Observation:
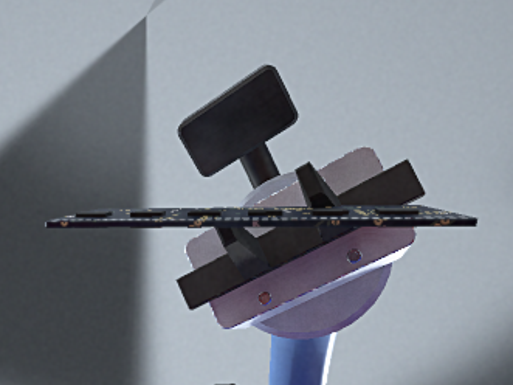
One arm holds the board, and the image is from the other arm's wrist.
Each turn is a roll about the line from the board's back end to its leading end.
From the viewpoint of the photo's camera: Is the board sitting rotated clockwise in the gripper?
Yes

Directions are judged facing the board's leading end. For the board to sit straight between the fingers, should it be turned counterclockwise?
Yes
